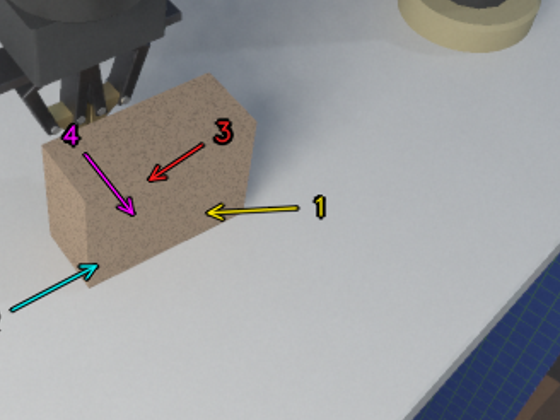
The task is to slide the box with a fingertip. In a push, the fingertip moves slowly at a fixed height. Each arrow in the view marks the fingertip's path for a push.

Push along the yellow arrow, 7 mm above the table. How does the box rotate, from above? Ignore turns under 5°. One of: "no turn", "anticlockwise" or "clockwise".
anticlockwise
